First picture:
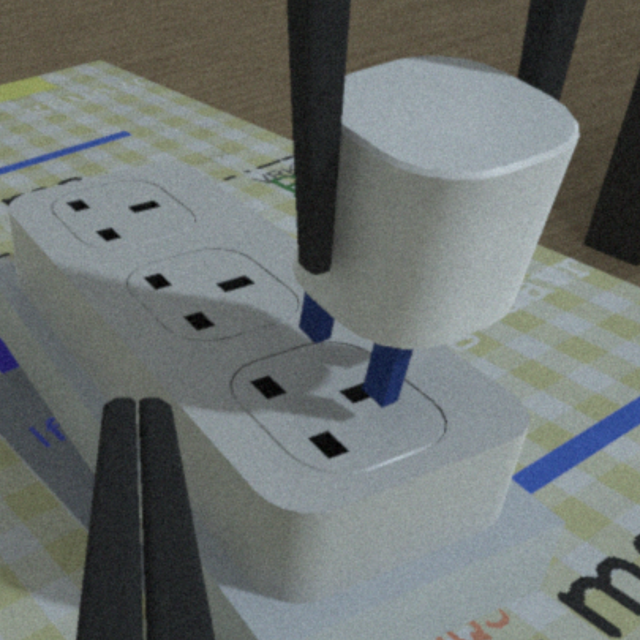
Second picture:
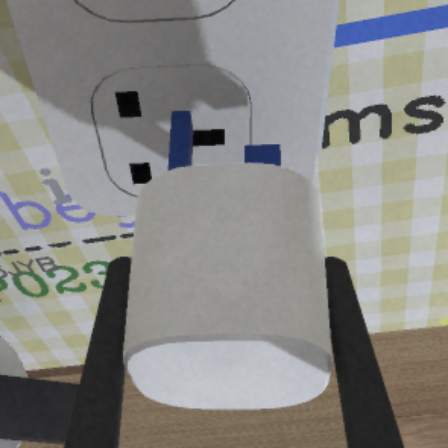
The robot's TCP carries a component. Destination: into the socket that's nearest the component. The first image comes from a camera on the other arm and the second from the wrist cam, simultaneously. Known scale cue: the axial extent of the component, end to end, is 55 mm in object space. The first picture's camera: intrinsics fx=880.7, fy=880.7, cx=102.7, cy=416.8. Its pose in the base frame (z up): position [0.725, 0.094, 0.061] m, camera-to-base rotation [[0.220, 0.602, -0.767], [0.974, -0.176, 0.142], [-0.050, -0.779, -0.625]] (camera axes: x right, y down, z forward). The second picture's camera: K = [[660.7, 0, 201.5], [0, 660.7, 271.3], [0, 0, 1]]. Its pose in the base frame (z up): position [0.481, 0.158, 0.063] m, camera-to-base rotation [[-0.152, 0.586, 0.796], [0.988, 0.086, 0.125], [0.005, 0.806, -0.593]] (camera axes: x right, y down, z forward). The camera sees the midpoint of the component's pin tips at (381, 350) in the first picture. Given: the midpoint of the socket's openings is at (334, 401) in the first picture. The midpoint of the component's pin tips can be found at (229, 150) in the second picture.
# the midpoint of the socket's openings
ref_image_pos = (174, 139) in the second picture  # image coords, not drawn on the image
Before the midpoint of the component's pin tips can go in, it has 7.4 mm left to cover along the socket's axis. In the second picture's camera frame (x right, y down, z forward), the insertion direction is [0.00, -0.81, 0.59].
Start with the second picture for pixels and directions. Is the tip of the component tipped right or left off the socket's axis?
right

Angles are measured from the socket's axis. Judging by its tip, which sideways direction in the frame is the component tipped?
Right

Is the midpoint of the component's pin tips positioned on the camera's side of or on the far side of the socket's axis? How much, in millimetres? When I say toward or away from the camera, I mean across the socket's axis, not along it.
camera's side, 3.3 mm

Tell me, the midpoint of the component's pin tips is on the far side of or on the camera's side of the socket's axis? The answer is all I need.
camera's side

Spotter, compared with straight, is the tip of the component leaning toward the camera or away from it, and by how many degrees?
Toward the camera, 7°

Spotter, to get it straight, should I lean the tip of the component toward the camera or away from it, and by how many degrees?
Away from the camera, 7°

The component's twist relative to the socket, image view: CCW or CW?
CCW

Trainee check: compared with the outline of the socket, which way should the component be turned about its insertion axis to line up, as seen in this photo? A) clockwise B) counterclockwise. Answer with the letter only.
A

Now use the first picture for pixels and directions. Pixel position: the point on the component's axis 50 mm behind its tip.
(438, 136)

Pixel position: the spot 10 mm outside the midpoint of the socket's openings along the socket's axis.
(339, 363)

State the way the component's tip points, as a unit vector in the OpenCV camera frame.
[0.03, 0.69, 0.72]

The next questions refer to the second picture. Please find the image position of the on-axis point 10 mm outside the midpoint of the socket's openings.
(173, 169)

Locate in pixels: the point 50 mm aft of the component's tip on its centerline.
(228, 354)

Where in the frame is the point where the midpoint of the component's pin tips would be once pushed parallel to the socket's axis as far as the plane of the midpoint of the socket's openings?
(228, 128)

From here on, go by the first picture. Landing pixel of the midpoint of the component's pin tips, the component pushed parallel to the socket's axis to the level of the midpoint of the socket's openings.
(376, 377)

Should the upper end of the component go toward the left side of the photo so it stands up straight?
Yes

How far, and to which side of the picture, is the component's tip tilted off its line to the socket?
3° to the left
